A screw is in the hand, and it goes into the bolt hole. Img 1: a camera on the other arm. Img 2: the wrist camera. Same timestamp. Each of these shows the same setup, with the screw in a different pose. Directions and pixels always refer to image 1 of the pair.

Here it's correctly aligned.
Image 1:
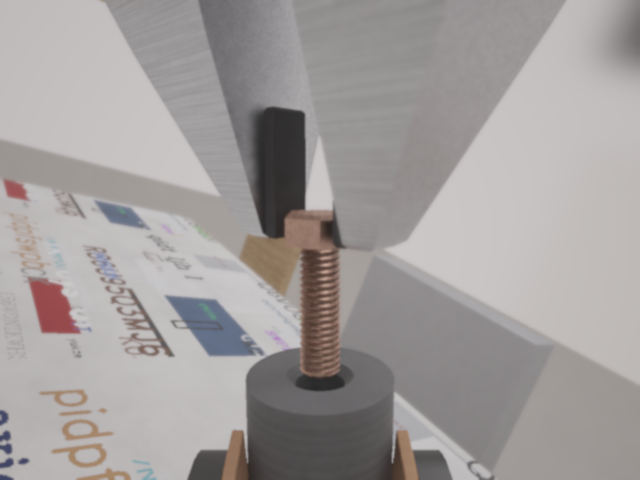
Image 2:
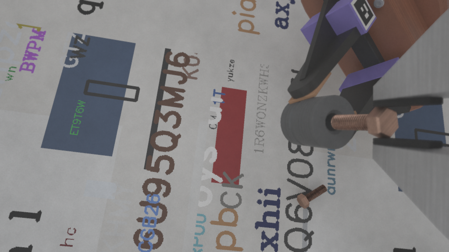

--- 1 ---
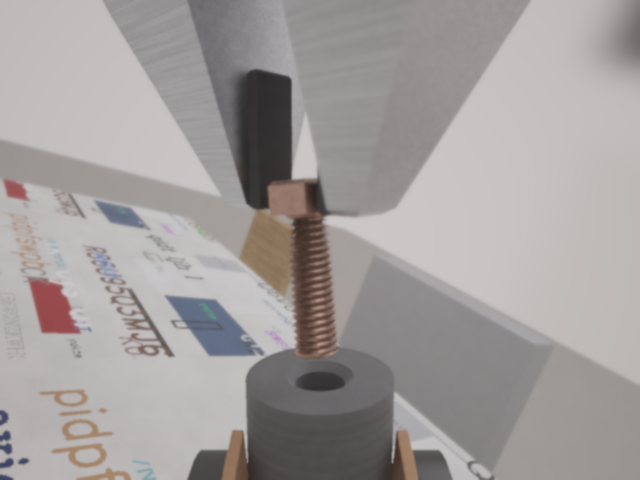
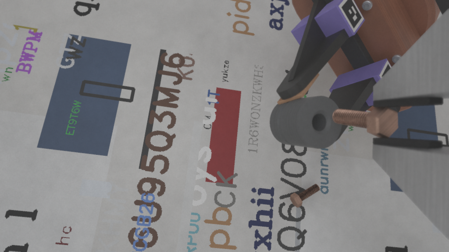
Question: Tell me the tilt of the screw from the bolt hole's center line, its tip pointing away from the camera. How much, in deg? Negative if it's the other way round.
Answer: -5.7
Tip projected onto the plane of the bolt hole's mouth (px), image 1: (316, 389)
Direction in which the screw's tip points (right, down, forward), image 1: [0.06, 1.00, 0.06]
